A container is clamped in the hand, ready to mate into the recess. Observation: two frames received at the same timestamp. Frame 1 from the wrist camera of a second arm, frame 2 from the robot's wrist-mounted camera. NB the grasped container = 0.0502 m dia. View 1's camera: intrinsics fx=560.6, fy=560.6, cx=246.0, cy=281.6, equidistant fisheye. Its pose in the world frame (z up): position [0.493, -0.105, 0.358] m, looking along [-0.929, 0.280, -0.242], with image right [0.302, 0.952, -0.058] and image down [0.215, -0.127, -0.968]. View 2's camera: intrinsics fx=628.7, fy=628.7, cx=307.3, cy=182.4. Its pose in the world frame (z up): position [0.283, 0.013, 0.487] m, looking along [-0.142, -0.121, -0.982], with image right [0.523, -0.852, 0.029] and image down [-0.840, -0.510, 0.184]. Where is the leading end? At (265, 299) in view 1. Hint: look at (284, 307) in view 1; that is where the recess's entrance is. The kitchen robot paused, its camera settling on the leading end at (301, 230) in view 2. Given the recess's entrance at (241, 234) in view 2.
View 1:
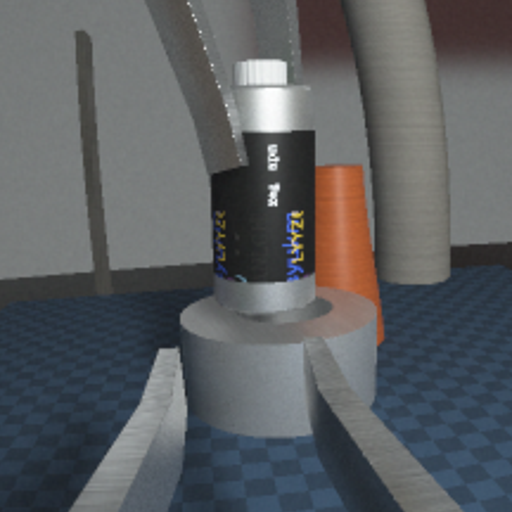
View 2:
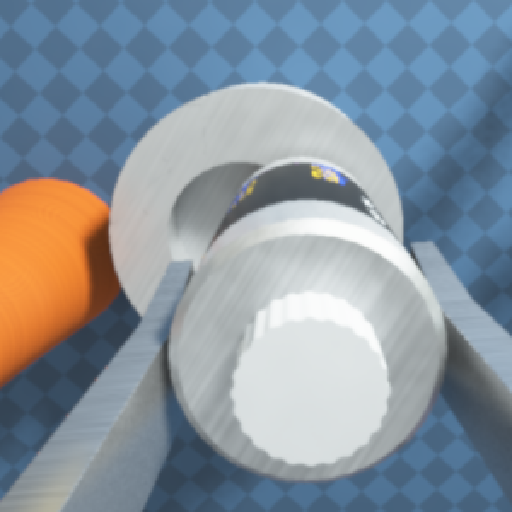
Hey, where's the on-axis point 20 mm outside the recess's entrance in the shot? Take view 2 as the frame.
(237, 250)
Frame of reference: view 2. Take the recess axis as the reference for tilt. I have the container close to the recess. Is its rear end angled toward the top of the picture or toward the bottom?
Top
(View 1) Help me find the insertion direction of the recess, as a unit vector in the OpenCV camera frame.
[0.06, 0.97, 0.24]
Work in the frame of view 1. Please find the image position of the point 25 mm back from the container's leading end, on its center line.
(264, 250)
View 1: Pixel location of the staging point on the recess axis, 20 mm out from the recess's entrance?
(283, 271)
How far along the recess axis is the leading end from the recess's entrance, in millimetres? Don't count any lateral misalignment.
10.3 mm
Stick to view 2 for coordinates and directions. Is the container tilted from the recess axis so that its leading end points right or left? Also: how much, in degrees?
0 degrees
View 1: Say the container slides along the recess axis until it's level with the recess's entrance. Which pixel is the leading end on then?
(266, 319)
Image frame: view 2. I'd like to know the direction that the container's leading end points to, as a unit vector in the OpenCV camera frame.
[-0.02, -0.15, 0.99]
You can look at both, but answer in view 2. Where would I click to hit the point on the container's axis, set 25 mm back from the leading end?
(302, 248)
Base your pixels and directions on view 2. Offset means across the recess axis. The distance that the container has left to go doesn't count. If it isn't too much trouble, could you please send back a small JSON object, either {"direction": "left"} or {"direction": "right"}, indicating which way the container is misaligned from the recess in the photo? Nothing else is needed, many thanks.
{"direction": "right"}
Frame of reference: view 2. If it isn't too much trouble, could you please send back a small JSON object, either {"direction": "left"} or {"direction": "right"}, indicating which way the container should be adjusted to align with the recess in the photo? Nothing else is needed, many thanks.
{"direction": "left"}
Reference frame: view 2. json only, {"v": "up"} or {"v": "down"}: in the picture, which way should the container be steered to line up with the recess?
{"v": "down"}
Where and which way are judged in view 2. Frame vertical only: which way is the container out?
Toward the top
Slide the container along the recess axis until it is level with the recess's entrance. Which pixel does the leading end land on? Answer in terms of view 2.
(300, 222)
